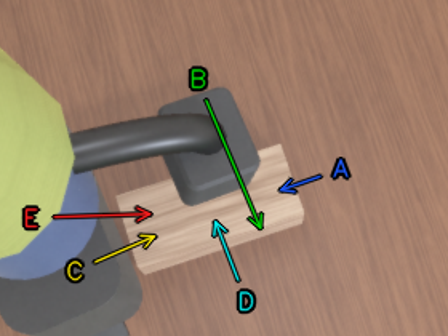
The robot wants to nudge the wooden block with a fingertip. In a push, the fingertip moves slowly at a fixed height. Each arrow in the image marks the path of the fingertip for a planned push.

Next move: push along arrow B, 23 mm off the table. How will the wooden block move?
It slides, and turns clockwise by about 45° (seen from above).
